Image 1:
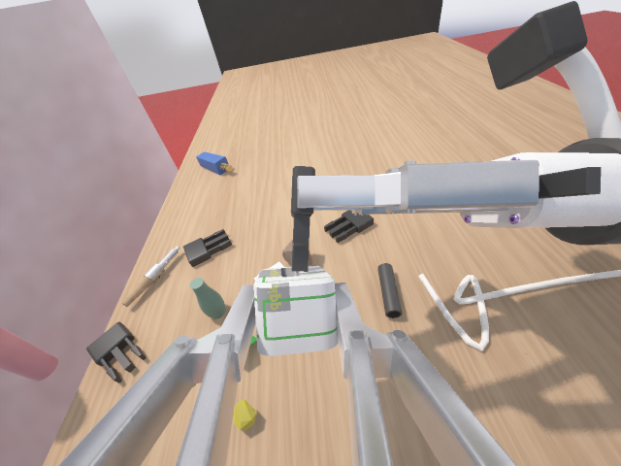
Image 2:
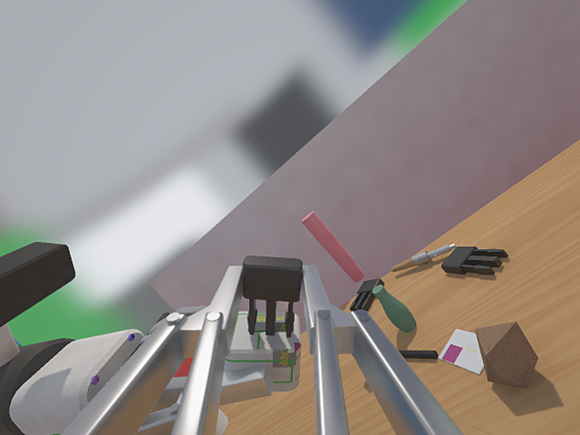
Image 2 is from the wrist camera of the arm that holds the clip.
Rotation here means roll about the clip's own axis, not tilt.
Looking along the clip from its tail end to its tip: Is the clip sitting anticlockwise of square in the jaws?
No
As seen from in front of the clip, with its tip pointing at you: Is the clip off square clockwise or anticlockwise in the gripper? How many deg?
Anticlockwise, 4°
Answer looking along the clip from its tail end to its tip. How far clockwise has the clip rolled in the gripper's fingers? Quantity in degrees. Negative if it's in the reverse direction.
4
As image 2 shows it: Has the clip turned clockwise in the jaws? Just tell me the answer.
Yes
